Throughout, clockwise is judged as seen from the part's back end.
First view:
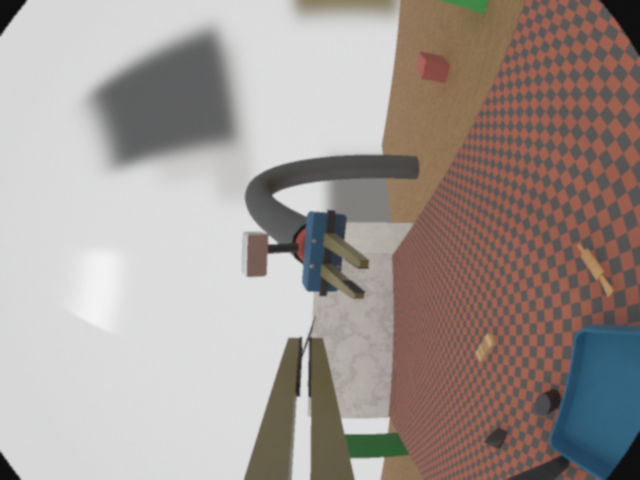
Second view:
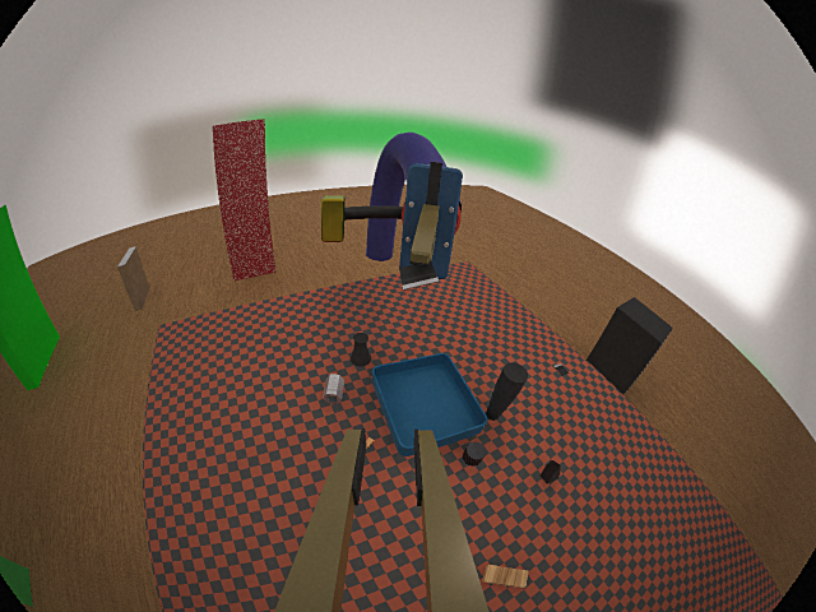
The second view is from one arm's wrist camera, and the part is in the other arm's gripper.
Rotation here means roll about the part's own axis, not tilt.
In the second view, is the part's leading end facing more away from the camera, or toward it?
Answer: toward

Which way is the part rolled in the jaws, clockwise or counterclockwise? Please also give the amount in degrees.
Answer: clockwise, 18 deg

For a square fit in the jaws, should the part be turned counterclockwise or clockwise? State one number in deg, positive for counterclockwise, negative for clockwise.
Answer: 18
